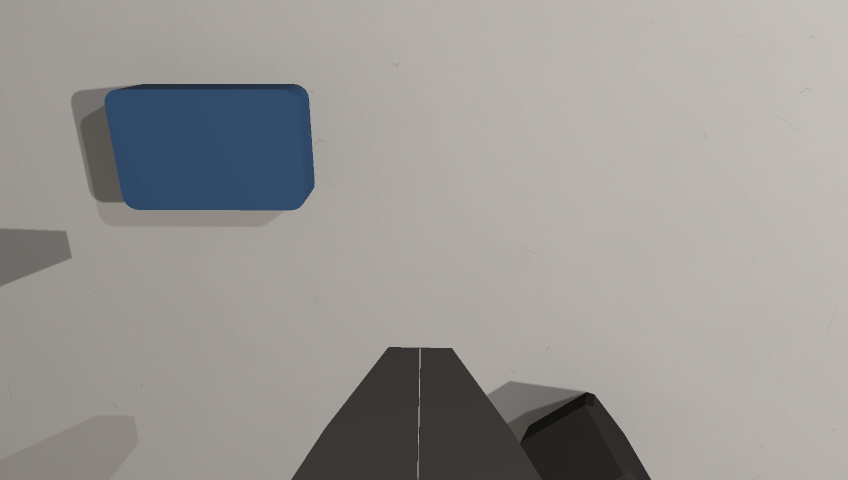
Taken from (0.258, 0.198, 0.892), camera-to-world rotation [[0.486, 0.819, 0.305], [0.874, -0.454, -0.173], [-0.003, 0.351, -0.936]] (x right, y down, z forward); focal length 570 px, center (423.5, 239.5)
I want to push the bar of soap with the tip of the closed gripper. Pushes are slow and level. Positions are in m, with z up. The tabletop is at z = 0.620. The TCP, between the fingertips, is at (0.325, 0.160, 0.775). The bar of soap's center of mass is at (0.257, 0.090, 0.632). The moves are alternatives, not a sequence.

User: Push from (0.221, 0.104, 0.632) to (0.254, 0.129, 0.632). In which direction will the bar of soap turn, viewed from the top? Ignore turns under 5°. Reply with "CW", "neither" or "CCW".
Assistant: CW

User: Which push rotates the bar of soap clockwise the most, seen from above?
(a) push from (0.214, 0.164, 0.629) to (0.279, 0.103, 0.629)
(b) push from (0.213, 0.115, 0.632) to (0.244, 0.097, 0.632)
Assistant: (a)

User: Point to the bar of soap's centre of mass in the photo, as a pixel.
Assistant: (217, 146)

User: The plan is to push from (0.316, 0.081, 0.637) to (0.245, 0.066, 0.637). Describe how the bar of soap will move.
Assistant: It slides, and turns clockwise by about 25° (seen from above).

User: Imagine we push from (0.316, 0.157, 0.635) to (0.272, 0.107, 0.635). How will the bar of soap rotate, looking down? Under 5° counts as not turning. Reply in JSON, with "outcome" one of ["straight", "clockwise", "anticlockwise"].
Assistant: {"outcome": "straight"}

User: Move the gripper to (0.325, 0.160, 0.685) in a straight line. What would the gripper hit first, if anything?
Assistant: Nothing

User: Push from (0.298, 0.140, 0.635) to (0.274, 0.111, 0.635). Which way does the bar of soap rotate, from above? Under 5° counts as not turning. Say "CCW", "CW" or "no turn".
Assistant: no turn

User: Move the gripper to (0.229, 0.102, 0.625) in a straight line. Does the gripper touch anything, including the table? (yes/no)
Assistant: yes

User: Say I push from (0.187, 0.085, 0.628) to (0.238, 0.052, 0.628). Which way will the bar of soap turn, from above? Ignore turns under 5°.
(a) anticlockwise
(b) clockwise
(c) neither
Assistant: a

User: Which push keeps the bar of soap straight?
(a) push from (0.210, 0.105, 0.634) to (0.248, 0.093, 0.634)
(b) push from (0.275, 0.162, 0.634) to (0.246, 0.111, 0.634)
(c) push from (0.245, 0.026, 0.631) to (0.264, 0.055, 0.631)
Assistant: (a)
